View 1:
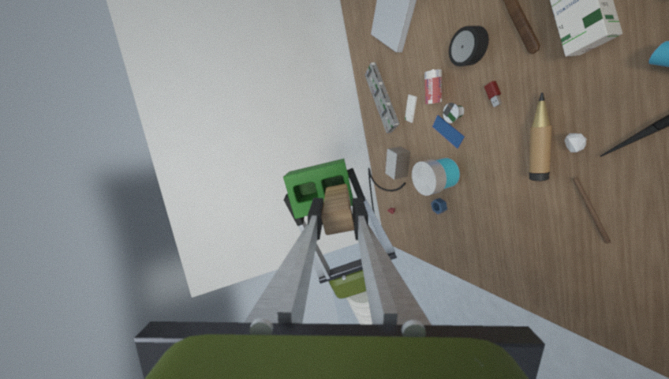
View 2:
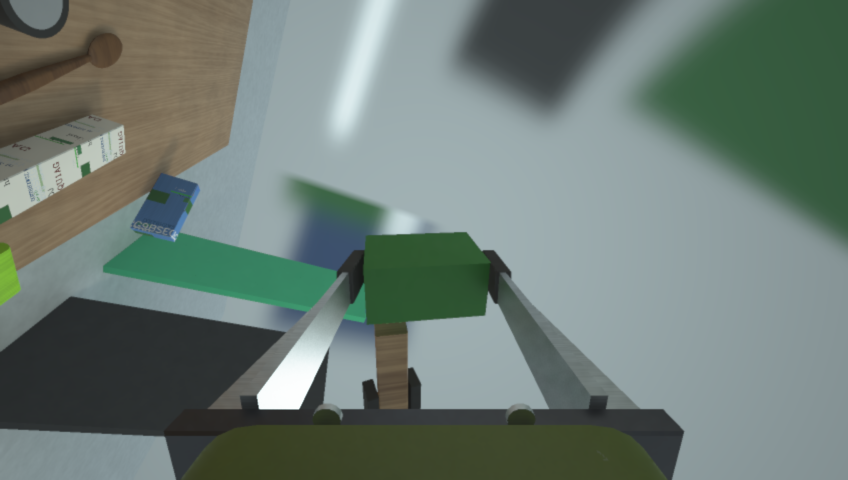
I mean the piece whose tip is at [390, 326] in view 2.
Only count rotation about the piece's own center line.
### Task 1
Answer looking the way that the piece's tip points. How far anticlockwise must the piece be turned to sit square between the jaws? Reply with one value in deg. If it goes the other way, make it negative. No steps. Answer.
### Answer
-12
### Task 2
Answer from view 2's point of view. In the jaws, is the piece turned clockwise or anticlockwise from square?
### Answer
Clockwise
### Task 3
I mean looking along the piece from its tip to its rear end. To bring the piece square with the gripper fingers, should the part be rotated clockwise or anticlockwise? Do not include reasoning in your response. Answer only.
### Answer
Anticlockwise
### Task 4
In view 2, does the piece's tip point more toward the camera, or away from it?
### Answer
Toward
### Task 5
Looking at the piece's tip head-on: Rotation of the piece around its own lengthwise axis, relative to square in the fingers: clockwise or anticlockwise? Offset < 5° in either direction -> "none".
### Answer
Clockwise
